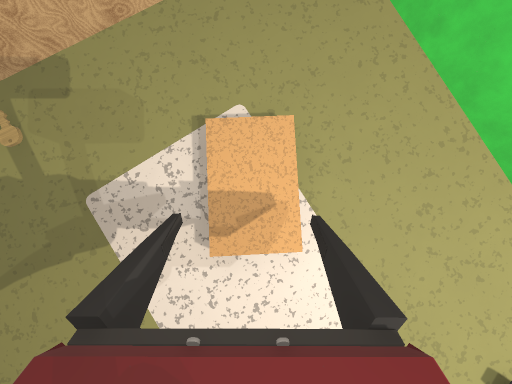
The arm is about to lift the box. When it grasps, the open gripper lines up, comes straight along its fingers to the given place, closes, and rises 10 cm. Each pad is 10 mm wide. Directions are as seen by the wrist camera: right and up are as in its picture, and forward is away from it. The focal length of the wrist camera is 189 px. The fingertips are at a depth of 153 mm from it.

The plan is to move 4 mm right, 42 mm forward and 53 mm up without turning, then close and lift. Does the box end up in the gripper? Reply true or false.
true
